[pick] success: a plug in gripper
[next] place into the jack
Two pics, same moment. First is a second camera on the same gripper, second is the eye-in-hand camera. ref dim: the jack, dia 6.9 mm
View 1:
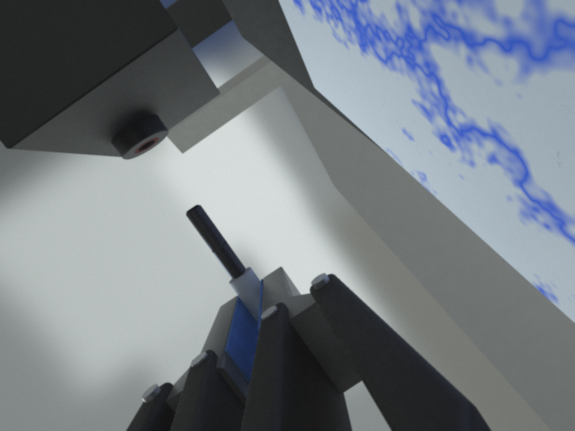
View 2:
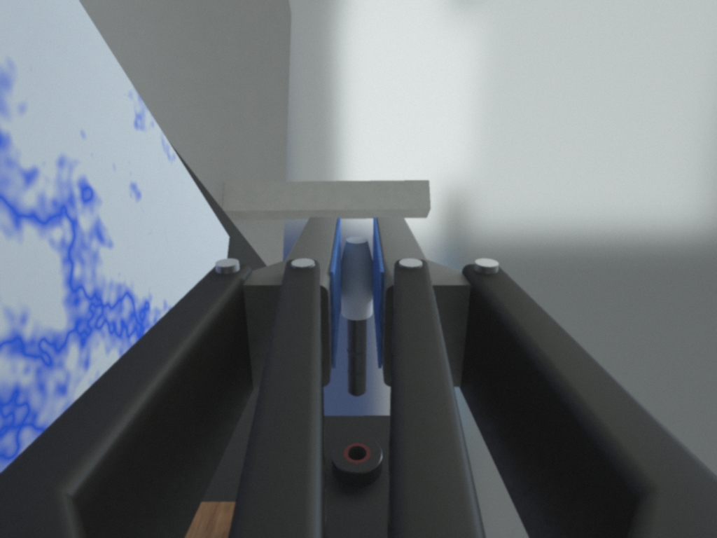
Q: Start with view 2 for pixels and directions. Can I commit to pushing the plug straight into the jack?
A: Yes. It's lined up and straight, so guide it straight in.
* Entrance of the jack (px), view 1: (146, 145)
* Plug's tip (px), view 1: (191, 207)
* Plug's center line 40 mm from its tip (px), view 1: (255, 296)
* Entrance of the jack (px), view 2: (357, 453)
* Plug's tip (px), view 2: (356, 392)
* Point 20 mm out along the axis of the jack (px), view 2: (356, 407)
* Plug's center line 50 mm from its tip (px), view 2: (356, 252)
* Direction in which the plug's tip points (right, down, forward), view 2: [0.00, 0.93, 0.37]
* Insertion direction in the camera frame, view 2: [0.01, 0.93, 0.37]
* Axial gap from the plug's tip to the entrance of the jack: 26 mm
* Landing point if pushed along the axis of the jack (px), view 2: (357, 453)
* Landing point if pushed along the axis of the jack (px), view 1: (146, 145)
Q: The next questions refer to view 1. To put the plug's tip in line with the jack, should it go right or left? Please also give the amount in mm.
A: 0 mm
